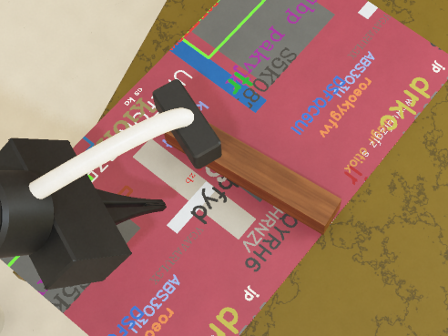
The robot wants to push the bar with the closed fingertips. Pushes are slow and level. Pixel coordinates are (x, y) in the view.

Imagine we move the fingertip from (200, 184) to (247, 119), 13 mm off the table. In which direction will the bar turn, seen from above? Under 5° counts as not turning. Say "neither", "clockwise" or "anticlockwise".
clockwise
